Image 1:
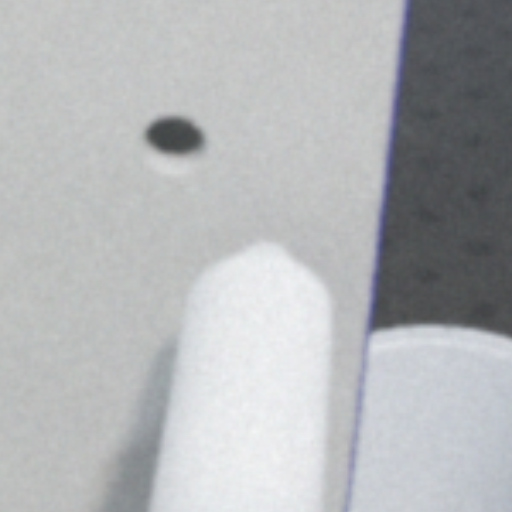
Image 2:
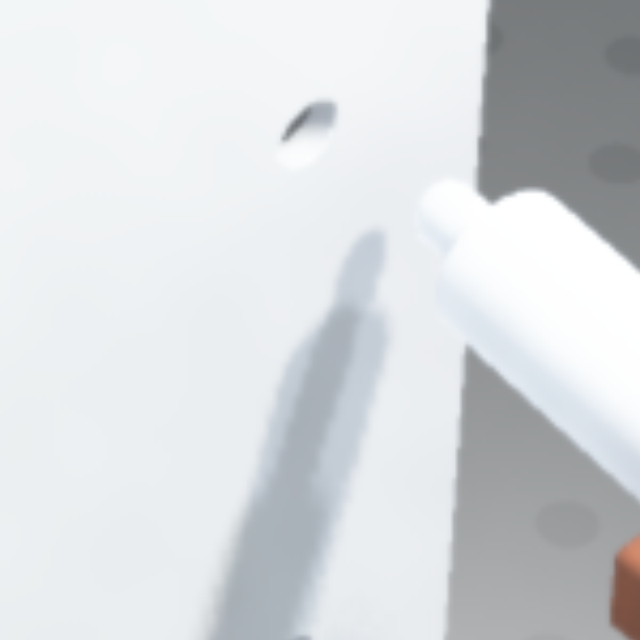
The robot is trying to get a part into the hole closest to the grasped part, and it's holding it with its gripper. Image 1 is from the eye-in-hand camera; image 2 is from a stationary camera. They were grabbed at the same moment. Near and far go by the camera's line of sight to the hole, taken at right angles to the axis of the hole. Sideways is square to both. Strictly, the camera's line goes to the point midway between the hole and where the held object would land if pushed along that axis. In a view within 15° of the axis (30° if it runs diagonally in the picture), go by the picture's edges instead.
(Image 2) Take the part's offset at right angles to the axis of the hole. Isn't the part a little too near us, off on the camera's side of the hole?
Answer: No
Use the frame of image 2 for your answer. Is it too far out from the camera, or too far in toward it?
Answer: Too far out from the camera, 11.3 mm.
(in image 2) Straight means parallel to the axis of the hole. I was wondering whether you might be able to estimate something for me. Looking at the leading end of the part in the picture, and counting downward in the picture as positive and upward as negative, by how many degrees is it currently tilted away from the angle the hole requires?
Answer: -3°
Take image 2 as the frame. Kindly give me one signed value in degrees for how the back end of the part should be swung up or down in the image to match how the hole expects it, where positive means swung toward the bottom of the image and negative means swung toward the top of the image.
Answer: -3°
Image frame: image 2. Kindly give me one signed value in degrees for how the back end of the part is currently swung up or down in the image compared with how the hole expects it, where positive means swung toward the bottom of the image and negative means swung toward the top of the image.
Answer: +3°
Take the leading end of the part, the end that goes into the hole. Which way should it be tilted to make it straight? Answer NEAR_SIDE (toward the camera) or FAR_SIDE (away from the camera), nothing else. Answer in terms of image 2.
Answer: NEAR_SIDE
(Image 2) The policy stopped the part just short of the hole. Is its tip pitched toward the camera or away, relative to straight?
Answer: Its tip is pitched away from the camera.
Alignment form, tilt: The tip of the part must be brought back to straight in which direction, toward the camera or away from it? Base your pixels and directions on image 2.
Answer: The tip must be brought back 2° toward the camera.
